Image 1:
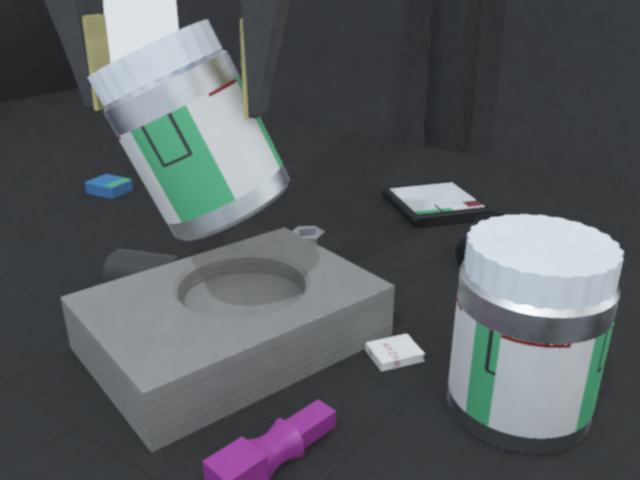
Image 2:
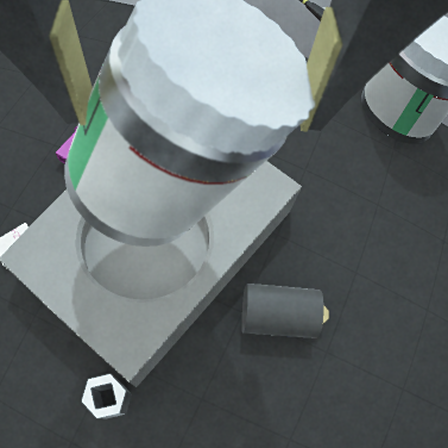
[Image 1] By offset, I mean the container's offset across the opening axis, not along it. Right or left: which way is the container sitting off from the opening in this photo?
left
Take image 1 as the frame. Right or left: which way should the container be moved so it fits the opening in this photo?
right
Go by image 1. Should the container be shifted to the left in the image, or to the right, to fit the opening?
It should be shifted to the right.
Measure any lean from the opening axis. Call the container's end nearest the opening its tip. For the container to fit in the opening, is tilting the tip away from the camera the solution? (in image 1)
Yes
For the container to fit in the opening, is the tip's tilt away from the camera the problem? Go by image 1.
No
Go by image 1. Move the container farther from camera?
Yes
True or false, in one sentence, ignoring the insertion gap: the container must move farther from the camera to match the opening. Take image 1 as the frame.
True, it must move farther from the camera.
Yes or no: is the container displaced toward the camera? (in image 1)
Yes
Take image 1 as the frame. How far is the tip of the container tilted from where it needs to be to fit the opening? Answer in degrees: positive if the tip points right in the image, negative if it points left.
+23.6°
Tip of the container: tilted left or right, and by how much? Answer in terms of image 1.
Right by 23.6°
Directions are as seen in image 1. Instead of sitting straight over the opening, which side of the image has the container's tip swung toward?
Right
